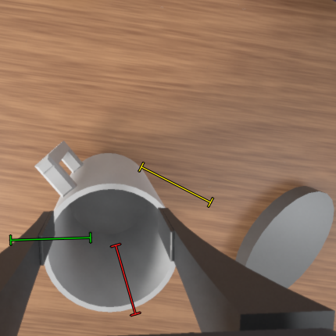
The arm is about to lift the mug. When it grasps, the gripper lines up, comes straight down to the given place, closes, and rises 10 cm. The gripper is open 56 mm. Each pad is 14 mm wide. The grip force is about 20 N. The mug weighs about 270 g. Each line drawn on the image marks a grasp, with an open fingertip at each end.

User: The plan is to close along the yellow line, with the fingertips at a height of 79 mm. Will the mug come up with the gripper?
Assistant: No.
